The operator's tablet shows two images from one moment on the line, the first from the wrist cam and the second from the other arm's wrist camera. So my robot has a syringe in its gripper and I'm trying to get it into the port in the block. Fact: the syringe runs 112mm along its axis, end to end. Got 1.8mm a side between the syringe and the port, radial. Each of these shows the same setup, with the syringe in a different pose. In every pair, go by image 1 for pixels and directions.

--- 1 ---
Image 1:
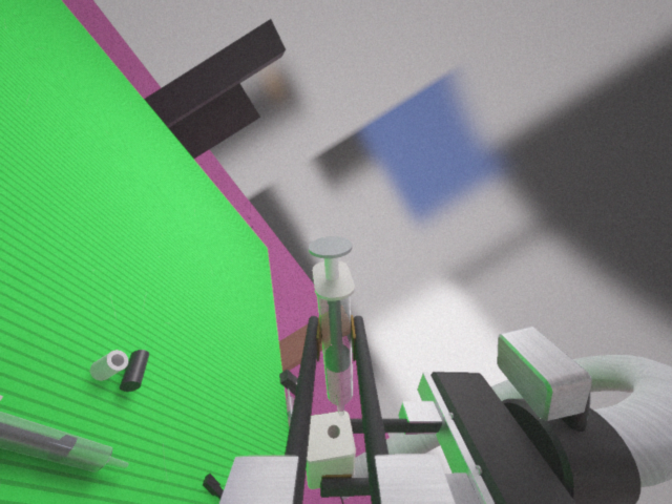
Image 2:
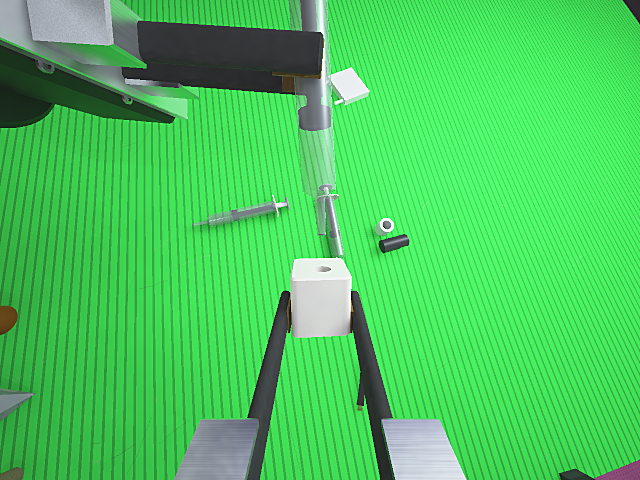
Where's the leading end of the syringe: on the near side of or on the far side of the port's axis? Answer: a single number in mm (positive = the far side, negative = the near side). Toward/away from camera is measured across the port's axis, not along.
0.2

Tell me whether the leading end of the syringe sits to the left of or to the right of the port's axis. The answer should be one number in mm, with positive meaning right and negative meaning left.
4.7
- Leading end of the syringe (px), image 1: x=341, y=412
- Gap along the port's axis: 17.7 mm

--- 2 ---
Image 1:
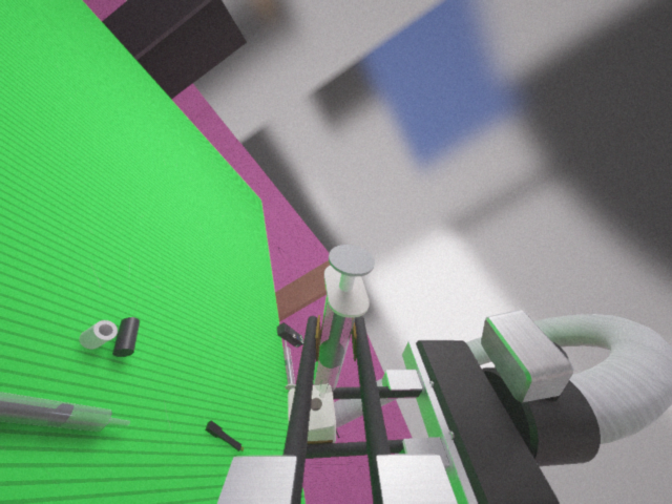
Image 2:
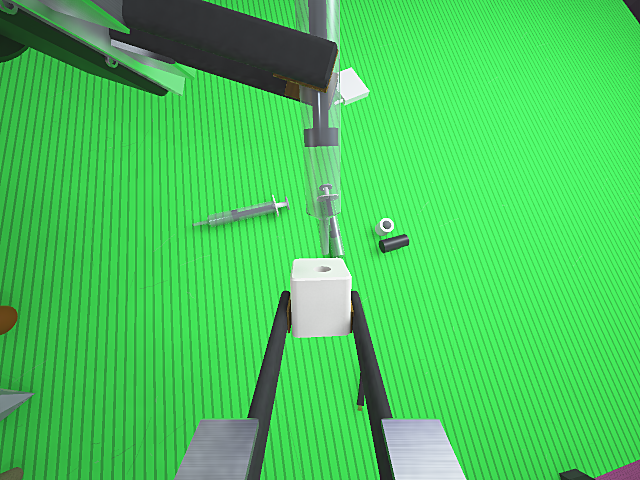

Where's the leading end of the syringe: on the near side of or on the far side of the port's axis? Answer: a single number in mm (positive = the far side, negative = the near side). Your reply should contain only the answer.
0.9

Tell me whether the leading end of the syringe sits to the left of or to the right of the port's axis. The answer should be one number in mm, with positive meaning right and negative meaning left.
4.5
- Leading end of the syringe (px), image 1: x=322, y=395
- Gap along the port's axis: 9.2 mm

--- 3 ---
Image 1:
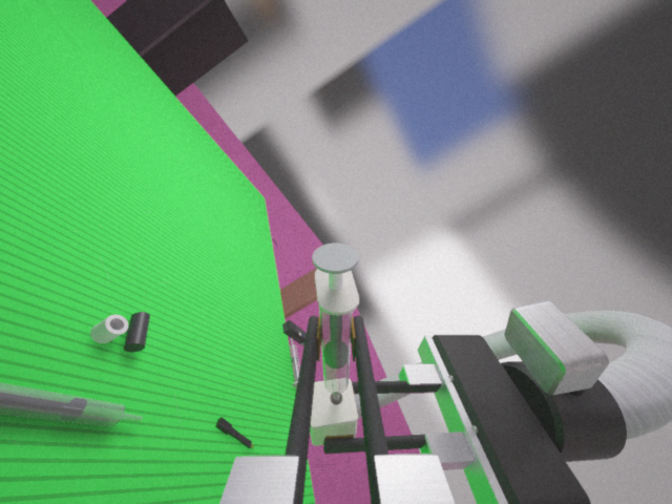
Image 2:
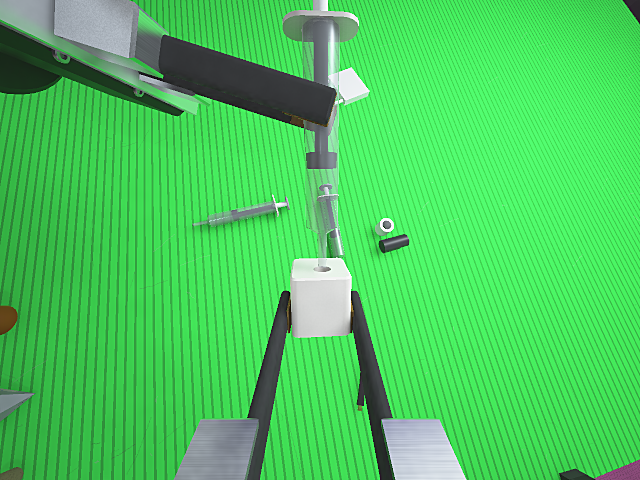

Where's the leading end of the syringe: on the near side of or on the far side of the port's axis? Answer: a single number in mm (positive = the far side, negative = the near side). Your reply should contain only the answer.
0.0

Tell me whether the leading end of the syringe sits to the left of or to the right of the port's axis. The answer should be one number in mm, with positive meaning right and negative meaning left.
0.0
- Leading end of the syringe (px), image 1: x=336, y=397
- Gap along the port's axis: 1.4 mm

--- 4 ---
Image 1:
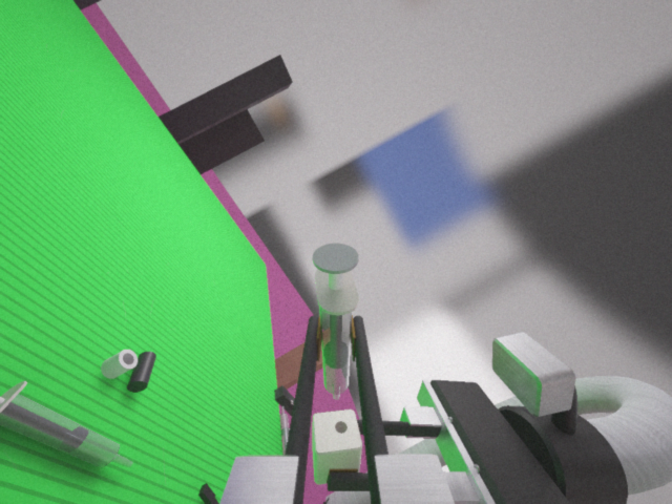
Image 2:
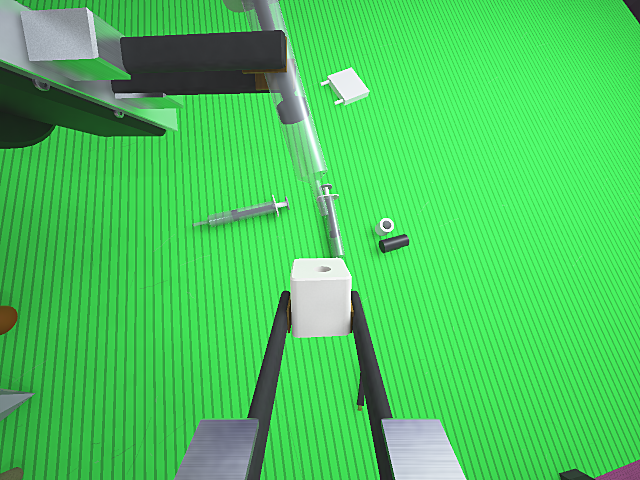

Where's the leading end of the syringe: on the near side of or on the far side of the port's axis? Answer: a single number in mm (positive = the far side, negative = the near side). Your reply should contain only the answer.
0.7

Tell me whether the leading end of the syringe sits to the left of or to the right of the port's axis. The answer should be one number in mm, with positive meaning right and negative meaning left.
-4.3
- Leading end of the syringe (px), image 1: x=336, y=397
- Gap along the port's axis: 25.2 mm

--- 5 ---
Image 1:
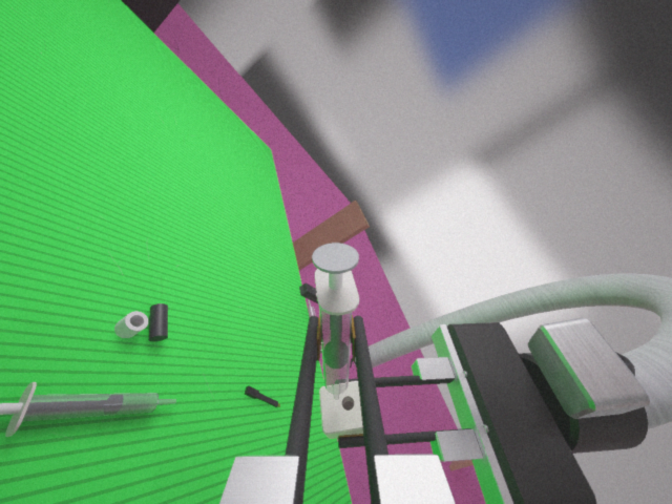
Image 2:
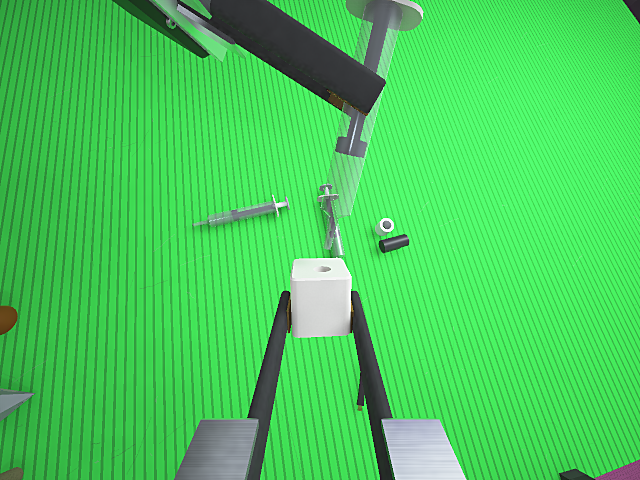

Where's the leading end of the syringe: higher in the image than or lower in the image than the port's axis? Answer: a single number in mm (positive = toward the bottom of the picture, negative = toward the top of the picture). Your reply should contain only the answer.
-1.9

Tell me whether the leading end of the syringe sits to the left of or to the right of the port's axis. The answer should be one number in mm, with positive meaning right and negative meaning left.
-7.0
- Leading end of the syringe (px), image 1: x=336, y=397
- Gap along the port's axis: 8.5 mm

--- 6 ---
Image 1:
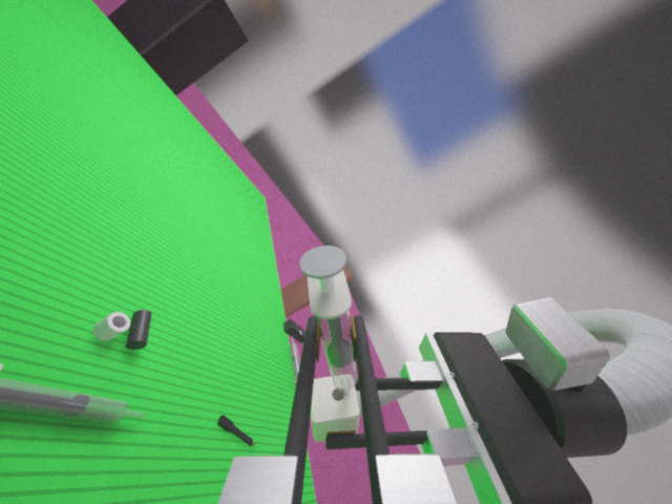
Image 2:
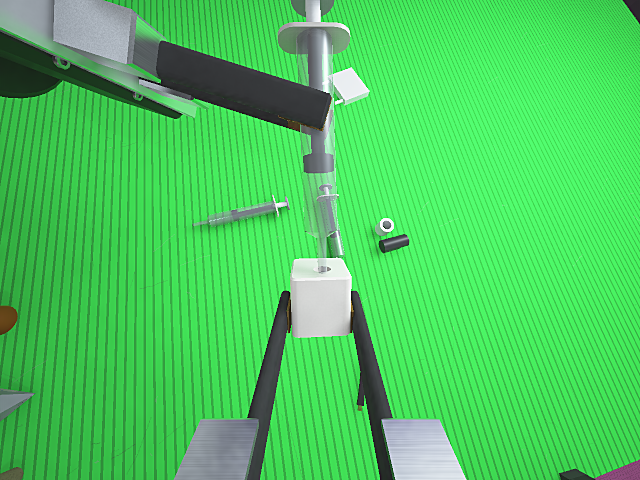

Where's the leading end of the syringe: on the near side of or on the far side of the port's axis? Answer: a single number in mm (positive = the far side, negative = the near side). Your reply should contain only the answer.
0.9

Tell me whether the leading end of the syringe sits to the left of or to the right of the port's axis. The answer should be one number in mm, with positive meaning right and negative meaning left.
5.7
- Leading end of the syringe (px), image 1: x=347, y=392
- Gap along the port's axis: 0.4 mm
